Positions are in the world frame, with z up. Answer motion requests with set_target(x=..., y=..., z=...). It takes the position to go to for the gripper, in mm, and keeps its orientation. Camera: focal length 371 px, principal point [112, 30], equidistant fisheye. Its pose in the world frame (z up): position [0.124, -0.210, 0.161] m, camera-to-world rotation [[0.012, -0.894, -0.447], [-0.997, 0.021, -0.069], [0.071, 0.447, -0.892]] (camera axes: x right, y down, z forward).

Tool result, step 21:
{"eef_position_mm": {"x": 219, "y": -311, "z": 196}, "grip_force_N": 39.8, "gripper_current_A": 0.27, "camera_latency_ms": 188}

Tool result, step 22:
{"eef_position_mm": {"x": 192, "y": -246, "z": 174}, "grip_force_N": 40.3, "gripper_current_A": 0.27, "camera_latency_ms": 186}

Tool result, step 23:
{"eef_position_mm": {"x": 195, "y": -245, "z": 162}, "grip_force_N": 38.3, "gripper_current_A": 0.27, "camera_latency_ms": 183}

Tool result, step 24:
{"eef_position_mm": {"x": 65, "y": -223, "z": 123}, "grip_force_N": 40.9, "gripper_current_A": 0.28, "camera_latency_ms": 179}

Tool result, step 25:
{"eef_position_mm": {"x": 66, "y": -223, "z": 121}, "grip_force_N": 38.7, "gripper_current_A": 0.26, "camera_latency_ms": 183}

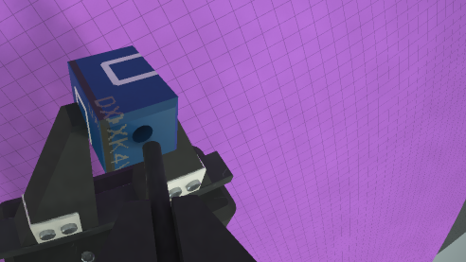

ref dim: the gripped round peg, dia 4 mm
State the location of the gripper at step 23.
{"x": 195, "y": -245, "z": 162}

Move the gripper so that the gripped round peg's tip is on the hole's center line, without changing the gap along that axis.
set_target(x=68, y=-222, z=121)
